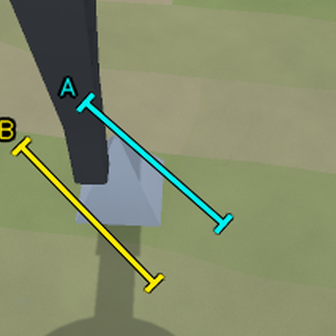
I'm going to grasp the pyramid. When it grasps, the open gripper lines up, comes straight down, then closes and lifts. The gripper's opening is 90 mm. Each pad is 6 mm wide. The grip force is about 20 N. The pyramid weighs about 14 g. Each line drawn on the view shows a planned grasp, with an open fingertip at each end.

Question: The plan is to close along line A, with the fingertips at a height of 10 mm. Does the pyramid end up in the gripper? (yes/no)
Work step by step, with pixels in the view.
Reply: Open fingertips: (85, 102) and (223, 223)
Way in: clear.
The fingers overlap it by 8 mm from their tips.
They meet a corner or a slope.
That's too steep for friction to hold.
Answer: no
